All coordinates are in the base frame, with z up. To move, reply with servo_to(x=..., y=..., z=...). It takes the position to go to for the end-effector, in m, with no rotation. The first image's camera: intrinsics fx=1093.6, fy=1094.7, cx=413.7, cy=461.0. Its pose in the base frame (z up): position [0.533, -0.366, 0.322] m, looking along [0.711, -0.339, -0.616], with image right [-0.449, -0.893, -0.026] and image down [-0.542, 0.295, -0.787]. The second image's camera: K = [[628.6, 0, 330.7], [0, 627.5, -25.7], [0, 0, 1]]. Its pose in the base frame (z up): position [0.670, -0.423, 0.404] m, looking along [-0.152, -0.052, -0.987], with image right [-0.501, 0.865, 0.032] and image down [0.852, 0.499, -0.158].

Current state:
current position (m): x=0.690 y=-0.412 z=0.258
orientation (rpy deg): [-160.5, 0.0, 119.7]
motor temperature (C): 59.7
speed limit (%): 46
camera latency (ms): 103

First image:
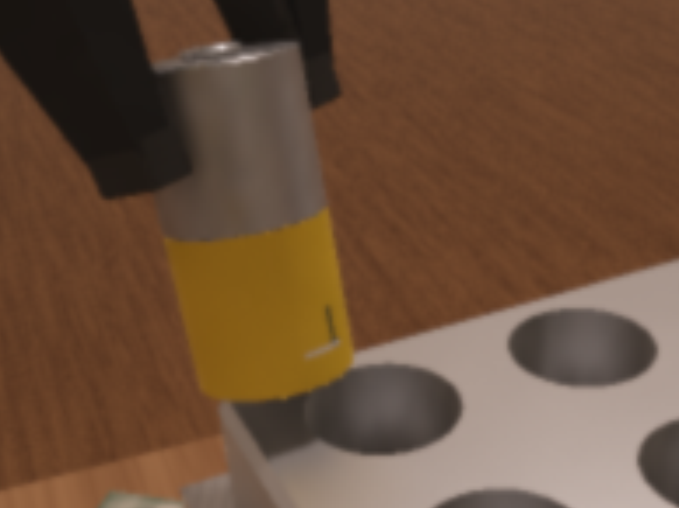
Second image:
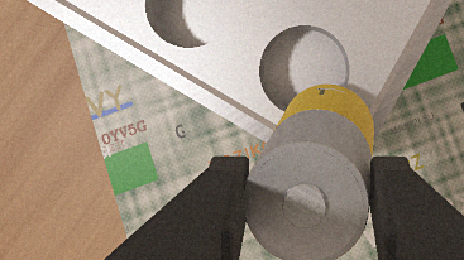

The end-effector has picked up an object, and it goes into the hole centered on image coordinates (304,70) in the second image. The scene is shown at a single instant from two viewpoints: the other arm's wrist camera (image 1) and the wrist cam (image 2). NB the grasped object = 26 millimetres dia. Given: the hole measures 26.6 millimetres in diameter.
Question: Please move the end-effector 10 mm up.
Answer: servo_to(x=0.690, y=-0.412, z=0.268)
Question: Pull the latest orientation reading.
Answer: [-160.5, 0.0, 119.7]
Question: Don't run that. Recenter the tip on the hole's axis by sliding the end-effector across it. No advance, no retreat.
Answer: servo_to(x=0.679, y=-0.426, z=0.258)
